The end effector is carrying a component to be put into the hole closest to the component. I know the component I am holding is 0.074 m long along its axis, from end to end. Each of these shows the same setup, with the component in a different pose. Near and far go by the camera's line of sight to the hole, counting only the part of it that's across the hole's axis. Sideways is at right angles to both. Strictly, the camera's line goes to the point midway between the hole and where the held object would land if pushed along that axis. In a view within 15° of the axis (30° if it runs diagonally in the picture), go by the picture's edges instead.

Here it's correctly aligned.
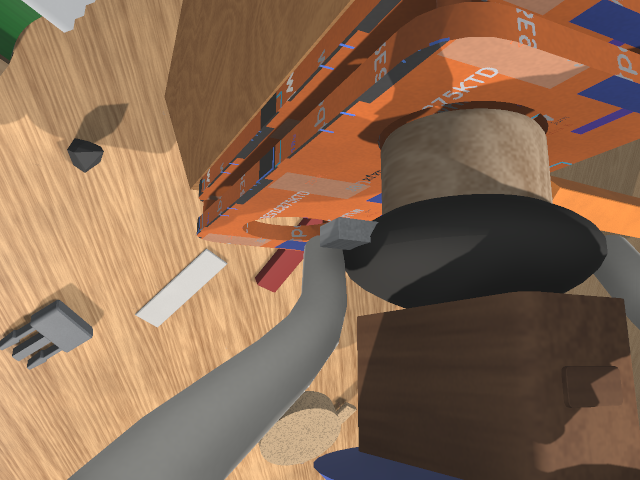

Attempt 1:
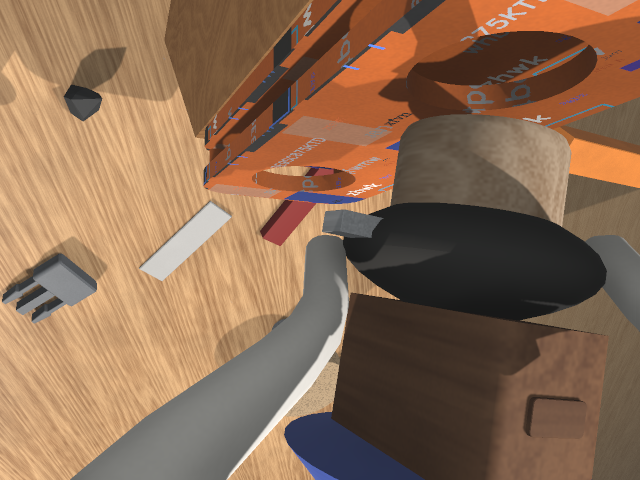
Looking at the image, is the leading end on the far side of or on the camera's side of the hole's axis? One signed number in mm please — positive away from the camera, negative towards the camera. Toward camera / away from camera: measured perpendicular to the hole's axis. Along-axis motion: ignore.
8

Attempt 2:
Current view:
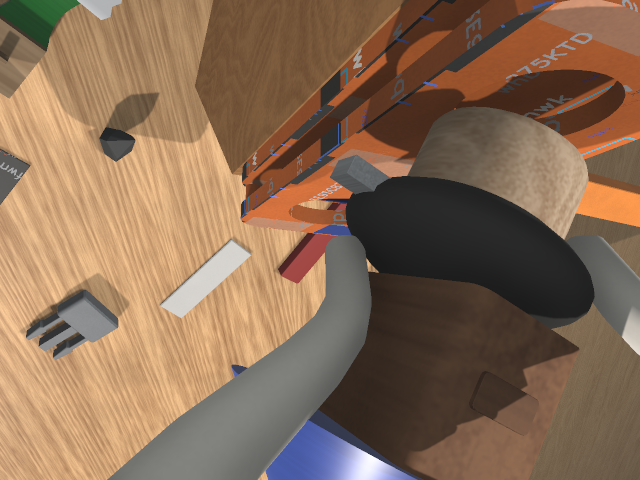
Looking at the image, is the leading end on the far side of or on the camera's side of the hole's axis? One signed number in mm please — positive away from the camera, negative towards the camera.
-2

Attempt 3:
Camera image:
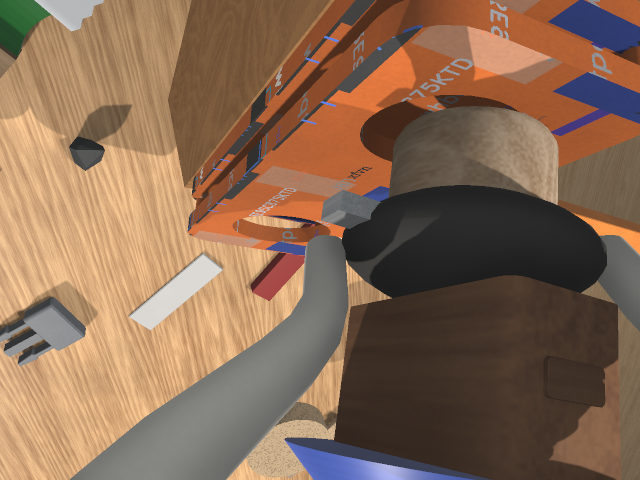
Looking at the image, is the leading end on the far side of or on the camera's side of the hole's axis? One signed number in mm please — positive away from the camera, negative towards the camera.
2
